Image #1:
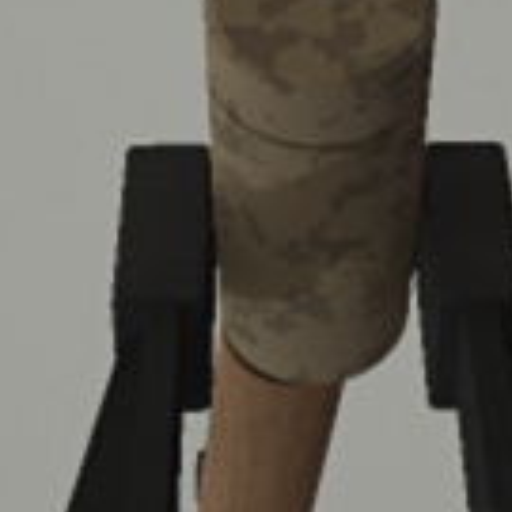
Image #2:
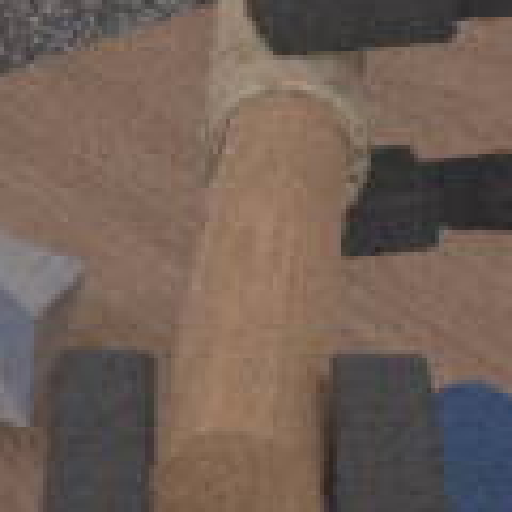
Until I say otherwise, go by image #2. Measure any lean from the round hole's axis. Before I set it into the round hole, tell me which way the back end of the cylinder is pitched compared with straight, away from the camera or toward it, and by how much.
Toward the camera by 5°
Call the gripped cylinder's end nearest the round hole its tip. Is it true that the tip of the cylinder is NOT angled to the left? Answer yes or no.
yes
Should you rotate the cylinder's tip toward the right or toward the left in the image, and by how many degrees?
Toward the left, 2°
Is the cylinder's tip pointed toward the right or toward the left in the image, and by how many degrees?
Toward the right, 2°
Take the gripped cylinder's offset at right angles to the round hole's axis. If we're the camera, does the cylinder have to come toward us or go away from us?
away from us
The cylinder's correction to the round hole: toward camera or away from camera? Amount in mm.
Away from camera, 2.3 mm.
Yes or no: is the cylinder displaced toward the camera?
Yes
